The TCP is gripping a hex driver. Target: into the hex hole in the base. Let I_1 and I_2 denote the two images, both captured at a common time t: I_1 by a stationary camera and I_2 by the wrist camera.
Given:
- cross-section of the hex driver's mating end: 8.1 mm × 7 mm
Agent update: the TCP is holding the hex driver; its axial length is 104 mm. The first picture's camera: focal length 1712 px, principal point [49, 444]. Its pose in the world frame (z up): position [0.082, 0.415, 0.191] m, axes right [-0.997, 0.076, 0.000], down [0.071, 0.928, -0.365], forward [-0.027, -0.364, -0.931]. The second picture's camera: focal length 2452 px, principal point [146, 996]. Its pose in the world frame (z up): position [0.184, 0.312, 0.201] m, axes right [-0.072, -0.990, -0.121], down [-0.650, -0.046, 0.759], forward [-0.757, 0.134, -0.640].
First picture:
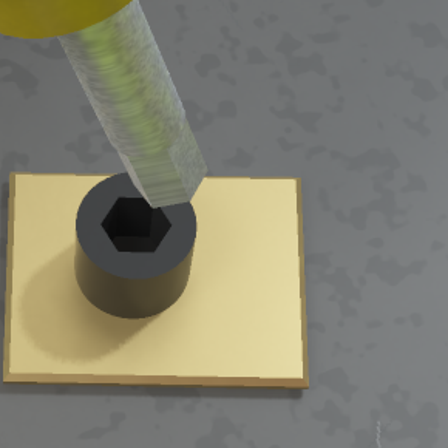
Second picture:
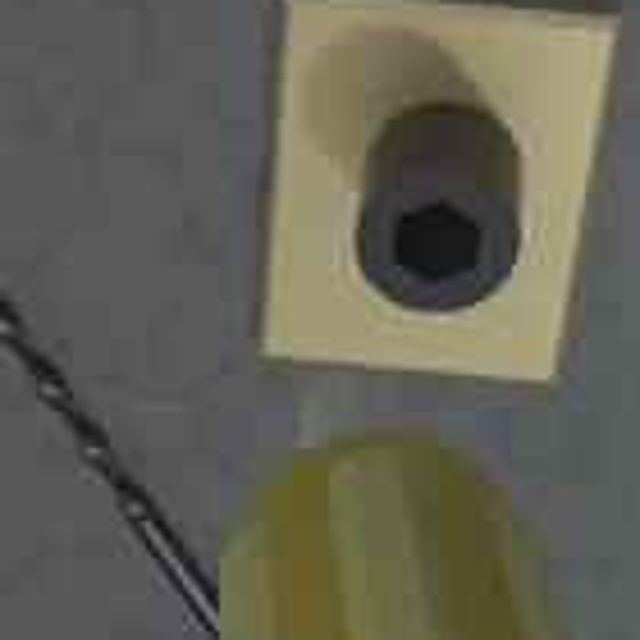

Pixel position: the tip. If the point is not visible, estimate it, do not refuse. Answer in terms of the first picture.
[171, 179]

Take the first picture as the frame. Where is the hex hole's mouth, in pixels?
[136, 224]

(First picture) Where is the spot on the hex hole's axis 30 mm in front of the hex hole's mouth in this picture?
[150, 81]

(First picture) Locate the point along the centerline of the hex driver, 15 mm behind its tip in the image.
[132, 93]

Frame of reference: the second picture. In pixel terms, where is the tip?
[347, 409]

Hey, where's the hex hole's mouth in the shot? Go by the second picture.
[436, 242]

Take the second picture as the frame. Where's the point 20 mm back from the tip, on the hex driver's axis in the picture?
[361, 492]

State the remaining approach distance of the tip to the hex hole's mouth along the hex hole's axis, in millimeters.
20.8 mm

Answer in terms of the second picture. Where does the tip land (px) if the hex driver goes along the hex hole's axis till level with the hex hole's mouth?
[364, 264]

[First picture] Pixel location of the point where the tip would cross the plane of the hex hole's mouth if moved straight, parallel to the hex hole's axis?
[160, 270]

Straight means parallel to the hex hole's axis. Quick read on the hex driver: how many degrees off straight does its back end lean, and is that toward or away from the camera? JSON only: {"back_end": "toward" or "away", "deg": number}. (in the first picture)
{"back_end": "away", "deg": 3}

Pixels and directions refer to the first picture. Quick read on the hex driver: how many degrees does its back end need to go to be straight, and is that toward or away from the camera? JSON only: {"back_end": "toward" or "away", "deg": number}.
{"back_end": "toward", "deg": 3}

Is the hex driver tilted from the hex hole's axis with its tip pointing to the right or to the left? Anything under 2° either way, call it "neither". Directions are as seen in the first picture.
right

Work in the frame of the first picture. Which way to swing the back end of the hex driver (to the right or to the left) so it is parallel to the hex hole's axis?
right

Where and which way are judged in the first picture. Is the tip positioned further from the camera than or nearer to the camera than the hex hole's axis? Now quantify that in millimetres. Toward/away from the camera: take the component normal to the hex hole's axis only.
5.7 mm nearer

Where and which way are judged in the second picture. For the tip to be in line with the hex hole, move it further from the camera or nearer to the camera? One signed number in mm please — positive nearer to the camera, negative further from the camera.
+2.7

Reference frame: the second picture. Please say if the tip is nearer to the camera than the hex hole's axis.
no
